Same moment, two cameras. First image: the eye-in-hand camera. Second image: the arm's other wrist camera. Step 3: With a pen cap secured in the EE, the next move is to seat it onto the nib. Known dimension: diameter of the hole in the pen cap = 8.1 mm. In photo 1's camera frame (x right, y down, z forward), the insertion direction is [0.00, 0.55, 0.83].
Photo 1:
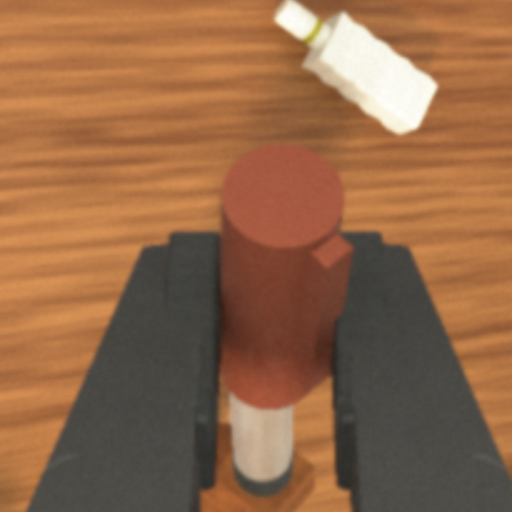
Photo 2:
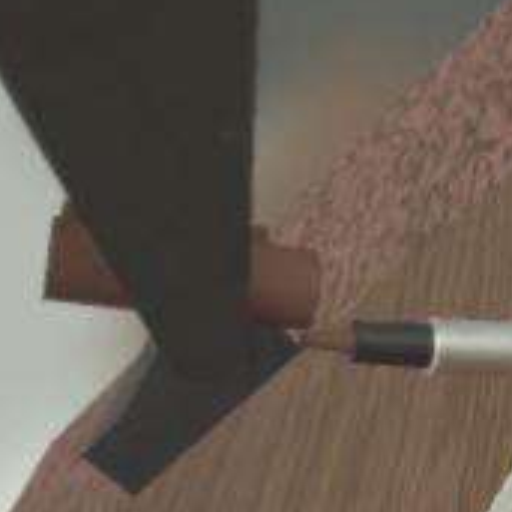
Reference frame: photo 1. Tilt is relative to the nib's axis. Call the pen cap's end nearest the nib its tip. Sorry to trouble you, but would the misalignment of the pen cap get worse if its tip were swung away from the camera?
Yes

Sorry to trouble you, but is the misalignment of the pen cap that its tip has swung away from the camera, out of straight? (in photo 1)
Yes

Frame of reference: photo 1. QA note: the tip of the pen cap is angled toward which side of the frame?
Left

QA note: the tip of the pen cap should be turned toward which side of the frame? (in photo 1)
Right

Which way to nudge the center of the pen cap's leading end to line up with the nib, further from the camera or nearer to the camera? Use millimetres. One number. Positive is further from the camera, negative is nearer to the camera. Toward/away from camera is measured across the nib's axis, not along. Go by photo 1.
11

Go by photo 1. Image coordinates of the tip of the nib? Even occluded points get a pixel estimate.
(259, 289)

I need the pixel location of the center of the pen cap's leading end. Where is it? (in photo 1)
(269, 365)

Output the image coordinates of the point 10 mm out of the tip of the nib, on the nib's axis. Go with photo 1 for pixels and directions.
(258, 246)

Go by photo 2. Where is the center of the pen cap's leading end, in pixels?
(311, 290)

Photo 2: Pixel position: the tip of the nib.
(300, 339)

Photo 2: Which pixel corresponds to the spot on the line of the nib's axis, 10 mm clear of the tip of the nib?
(235, 335)

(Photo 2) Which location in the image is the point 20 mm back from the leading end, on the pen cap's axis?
(175, 273)

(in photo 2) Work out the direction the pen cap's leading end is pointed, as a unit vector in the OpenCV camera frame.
[0.96, 0.12, 0.27]

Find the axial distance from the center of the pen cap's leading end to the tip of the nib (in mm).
0

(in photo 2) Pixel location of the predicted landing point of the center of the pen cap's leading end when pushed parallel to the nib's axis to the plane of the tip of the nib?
(314, 290)

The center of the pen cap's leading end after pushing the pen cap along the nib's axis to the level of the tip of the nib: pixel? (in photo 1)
(269, 367)
